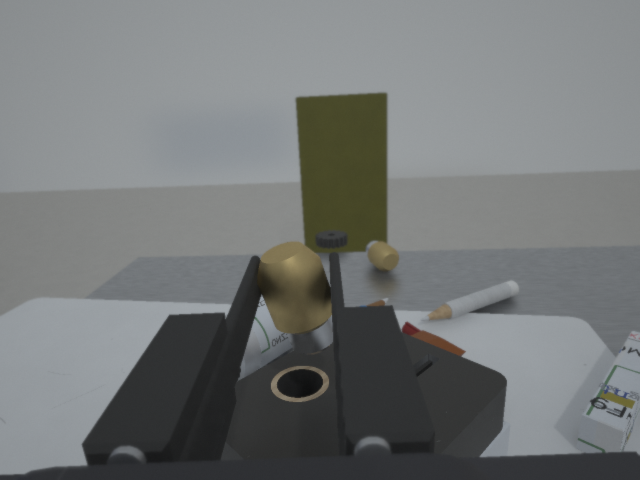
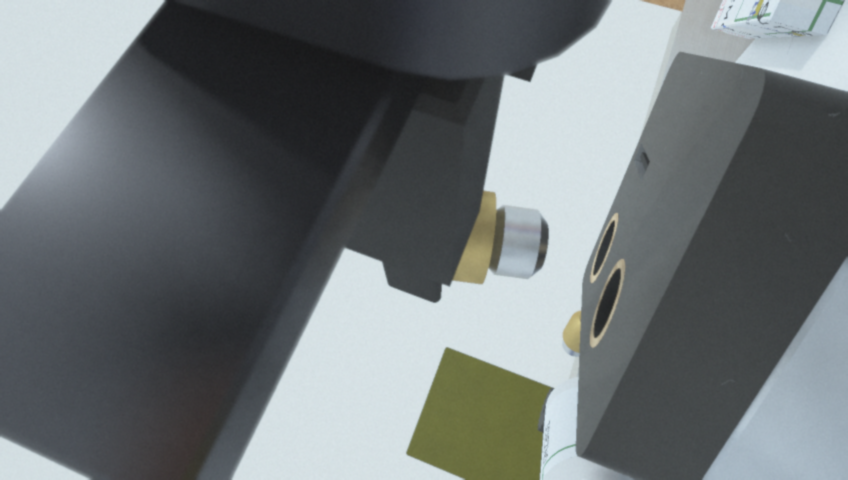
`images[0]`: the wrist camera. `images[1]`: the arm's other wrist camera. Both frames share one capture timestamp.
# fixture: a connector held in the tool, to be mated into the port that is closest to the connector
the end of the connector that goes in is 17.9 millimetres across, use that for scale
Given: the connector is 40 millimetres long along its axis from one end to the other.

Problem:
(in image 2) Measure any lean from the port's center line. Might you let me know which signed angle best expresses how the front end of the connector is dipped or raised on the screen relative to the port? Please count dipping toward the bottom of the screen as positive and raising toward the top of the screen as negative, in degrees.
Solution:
-12°
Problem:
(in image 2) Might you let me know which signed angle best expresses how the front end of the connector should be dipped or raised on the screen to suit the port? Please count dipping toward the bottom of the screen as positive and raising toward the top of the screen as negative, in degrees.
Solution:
+12°
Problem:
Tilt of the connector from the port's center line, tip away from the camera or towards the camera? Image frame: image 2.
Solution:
away
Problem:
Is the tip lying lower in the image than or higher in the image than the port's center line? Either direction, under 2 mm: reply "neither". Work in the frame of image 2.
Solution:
higher
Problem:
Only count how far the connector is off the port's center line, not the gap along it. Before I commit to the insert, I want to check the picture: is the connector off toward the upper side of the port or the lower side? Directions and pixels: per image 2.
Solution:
It's off toward the upper side in the picture.
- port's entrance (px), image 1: (300, 382)
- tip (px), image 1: (316, 343)
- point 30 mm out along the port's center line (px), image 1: (295, 315)
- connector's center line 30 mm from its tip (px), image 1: (290, 275)
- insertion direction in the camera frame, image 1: [0.05, 0.95, 0.31]
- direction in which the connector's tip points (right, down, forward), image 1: [0.30, 0.88, 0.37]
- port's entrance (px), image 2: (606, 302)
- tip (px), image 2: (542, 245)
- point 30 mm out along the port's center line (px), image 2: (492, 262)
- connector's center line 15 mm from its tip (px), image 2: (483, 237)
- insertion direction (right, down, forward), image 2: [0.93, 0.33, -0.15]
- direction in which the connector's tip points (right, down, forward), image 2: [0.99, 0.13, 0.02]
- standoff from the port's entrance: 20 mm
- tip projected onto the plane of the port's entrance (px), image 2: (618, 271)
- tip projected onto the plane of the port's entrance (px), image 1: (318, 387)
